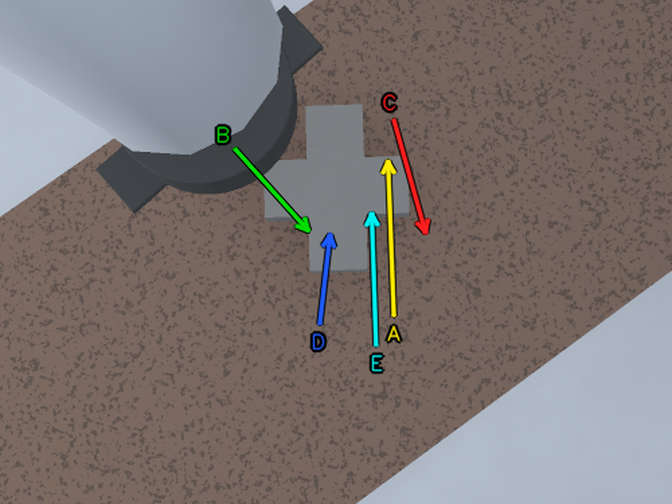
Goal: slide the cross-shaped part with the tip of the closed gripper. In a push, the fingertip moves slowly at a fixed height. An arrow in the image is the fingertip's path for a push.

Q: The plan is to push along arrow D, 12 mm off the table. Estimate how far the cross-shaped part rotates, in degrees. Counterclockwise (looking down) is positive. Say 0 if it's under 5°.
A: 0
